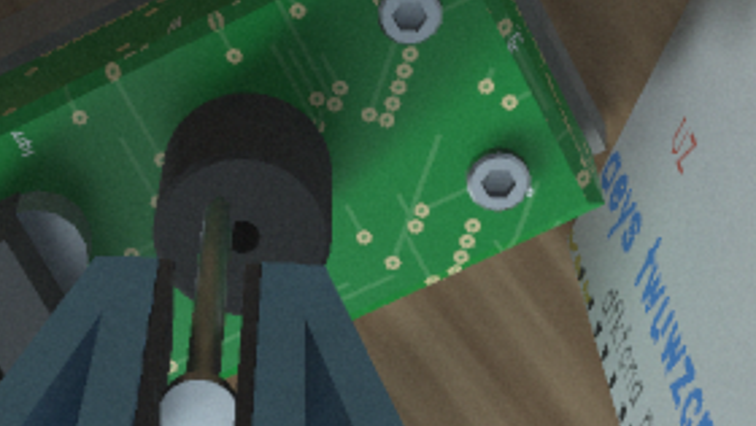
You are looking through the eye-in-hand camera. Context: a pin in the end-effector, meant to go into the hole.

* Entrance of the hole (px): [242, 236]
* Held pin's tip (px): [220, 197]
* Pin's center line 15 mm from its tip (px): [210, 298]
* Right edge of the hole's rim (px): [260, 238]
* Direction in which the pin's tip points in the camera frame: [0.03, -0.35, 0.94]
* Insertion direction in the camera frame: [0.03, -0.36, 0.93]
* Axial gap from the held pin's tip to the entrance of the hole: 3 mm
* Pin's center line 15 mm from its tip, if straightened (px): [210, 301]
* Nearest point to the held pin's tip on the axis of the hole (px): [240, 254]
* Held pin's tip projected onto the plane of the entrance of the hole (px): [222, 180]
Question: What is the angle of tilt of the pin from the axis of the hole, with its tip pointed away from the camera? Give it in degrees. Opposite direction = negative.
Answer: +1
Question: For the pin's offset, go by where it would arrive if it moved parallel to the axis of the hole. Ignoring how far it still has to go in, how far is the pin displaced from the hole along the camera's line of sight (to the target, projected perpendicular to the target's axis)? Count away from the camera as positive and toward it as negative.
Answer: -4 mm
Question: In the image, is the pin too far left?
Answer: Yes
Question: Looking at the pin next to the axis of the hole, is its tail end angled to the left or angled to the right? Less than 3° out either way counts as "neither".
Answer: neither
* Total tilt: 1°
